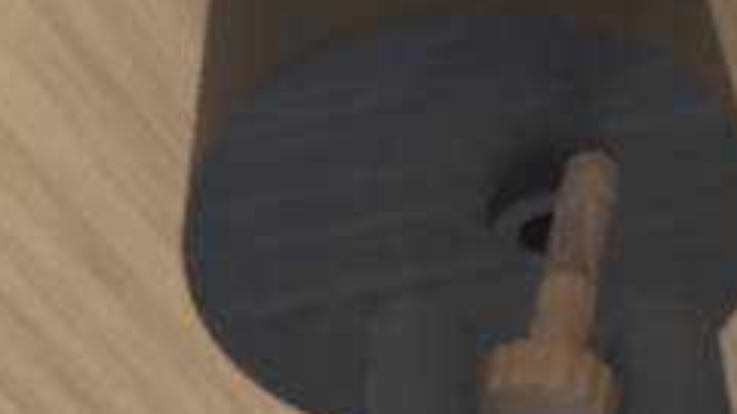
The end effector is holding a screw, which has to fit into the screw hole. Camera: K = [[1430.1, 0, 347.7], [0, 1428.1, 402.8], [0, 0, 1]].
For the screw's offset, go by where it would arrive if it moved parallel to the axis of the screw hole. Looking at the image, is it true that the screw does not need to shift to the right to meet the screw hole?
Yes
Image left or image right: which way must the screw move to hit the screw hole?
Image left
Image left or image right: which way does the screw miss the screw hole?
Image right
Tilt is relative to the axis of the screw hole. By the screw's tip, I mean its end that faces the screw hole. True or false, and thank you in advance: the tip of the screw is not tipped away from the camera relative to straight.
True
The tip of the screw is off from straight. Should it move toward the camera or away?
away
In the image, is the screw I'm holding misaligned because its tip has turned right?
Yes
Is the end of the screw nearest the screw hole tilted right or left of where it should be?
right
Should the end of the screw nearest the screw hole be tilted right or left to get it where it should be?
left
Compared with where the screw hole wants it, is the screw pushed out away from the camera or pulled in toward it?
Pulled in
